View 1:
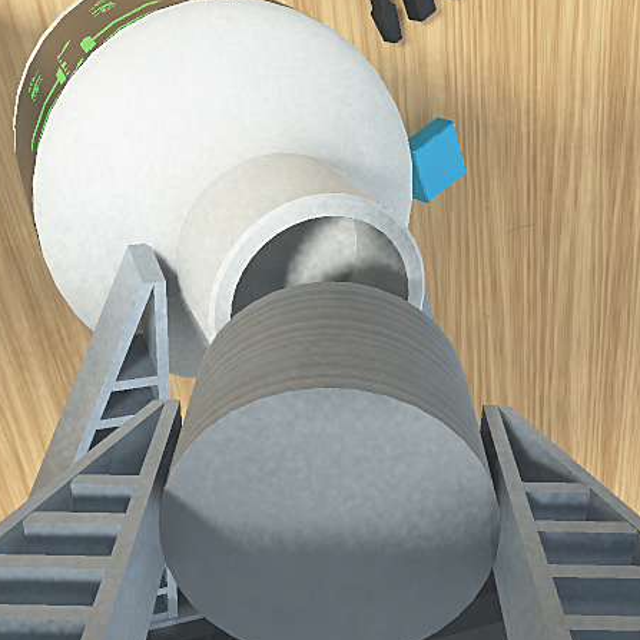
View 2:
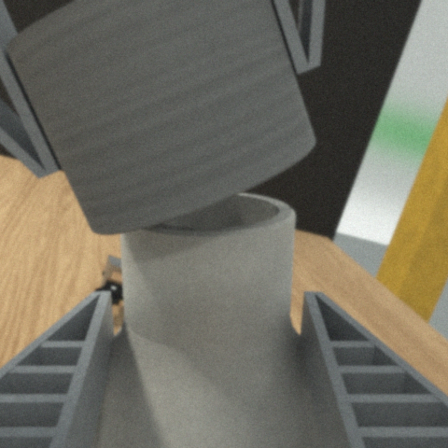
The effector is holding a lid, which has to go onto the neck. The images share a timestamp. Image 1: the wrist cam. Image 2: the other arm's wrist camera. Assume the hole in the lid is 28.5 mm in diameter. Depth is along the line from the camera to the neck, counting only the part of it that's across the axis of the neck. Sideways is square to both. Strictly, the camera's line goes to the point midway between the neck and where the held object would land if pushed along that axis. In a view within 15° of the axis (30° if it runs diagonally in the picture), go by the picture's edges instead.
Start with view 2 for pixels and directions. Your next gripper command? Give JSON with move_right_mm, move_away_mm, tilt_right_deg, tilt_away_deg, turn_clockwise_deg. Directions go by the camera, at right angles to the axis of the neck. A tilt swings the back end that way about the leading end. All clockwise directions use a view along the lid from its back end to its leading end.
{"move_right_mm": 0.8, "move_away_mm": 10.2, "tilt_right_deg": 21, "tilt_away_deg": -1, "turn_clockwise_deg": 0}
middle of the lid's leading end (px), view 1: [331, 407]
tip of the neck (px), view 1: [322, 307]
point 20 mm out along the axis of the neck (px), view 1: [392, 388]
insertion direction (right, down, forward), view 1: [-0.35, -0.47, 0.81]
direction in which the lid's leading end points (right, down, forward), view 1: [0.02, -0.48, 0.88]
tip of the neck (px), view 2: [207, 208]
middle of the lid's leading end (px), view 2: [201, 184]
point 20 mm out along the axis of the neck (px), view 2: [207, 71]
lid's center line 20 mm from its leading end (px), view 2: [142, 34]
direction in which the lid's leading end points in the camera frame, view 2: [0.36, 0.88, 0.31]
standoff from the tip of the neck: 6 mm
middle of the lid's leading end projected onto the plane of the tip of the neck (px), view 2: [201, 226]
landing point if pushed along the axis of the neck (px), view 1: [314, 384]
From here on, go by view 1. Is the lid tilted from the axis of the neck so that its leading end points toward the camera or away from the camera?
away
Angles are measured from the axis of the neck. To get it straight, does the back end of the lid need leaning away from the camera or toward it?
Away from the camera
